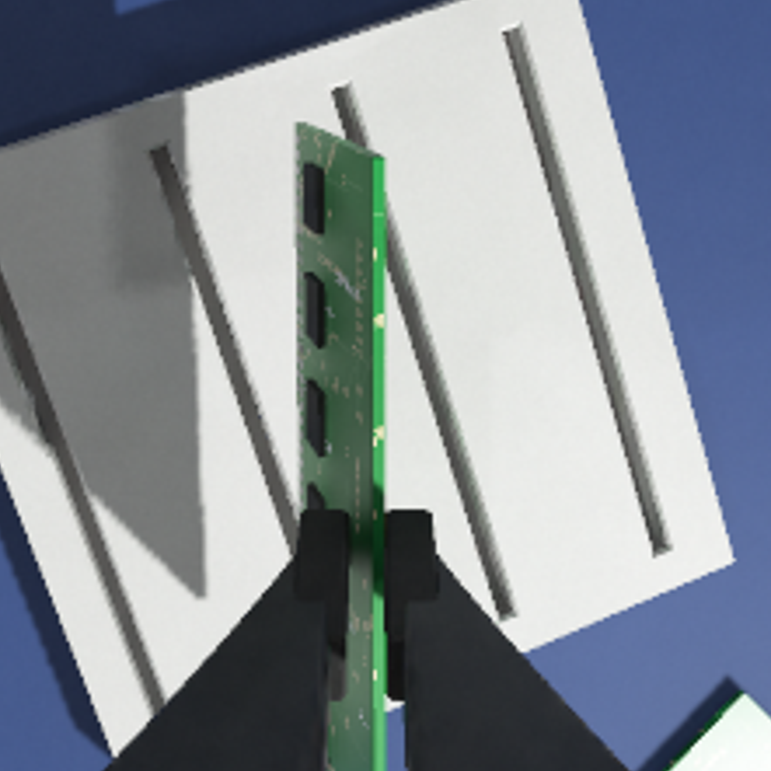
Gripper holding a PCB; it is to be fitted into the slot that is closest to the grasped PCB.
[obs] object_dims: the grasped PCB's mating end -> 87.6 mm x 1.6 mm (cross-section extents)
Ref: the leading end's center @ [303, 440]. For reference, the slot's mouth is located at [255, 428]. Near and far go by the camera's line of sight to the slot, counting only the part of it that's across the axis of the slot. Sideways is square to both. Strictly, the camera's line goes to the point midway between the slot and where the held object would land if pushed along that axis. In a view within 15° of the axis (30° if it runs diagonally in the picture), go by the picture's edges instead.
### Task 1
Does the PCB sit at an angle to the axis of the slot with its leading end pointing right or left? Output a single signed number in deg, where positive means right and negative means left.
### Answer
-2
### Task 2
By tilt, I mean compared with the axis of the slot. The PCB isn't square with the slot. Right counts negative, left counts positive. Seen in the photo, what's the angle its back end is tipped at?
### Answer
-2°
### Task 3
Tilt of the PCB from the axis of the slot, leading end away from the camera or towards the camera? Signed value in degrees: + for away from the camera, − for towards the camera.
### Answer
-2
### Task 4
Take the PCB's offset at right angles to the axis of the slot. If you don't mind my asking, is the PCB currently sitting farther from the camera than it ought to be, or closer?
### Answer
closer
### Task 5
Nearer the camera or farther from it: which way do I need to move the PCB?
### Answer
Farther from it.
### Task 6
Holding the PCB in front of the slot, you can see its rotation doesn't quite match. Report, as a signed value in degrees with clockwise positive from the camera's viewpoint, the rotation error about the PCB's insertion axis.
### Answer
+17 degrees
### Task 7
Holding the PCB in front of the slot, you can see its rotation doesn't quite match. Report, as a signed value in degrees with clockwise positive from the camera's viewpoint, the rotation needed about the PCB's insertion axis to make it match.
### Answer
-17 degrees
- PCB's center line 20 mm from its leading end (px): [338, 494]
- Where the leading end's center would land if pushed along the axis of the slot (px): [284, 405]
